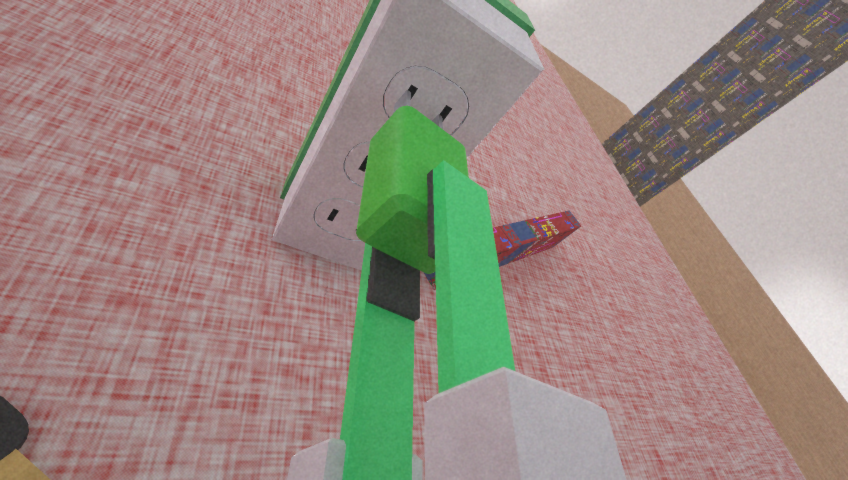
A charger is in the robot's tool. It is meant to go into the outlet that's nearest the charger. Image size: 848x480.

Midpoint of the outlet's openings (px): [426, 106]
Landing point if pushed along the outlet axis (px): [418, 109]
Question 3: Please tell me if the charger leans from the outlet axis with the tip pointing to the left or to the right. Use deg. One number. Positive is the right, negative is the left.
0.9
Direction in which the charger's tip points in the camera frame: [0.00, -0.75, 0.66]
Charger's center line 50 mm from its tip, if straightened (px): [420, 225]
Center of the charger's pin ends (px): [418, 110]
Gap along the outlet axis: 0 mm
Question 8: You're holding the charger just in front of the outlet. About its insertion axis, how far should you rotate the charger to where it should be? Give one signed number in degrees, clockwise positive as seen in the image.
-8.0°
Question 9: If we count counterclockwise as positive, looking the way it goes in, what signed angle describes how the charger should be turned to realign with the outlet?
8.0°
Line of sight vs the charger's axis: 30.5°
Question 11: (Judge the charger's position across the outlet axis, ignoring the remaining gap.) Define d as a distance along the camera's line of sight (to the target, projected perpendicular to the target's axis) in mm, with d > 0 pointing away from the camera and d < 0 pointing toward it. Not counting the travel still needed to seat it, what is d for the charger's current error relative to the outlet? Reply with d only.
1
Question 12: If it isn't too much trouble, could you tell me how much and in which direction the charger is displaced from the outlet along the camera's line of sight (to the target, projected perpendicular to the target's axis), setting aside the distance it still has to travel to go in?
1 mm away from the camera
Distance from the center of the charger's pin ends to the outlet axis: 3 mm
